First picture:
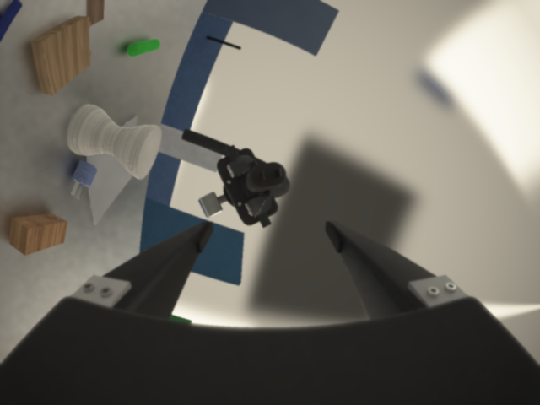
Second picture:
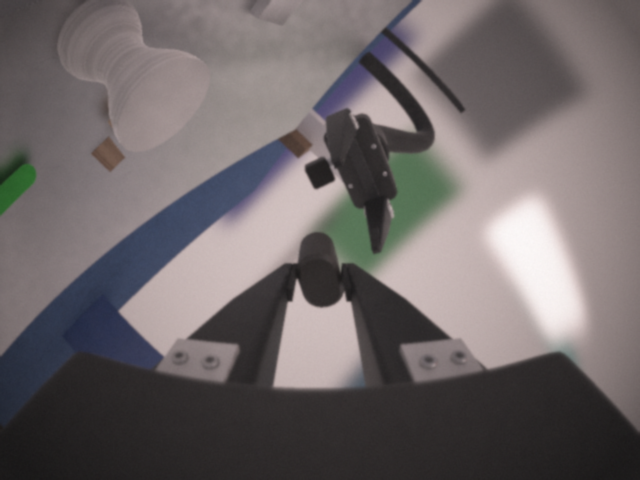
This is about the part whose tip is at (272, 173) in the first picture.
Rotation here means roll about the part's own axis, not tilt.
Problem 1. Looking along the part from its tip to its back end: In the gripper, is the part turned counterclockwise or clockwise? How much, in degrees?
15.4° clockwise
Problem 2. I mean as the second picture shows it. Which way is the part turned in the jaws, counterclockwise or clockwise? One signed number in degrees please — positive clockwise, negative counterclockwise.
-15.4
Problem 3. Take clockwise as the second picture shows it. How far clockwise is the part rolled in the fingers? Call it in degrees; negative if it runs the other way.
-15.4
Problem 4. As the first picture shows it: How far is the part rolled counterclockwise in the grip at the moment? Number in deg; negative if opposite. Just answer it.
-15.4
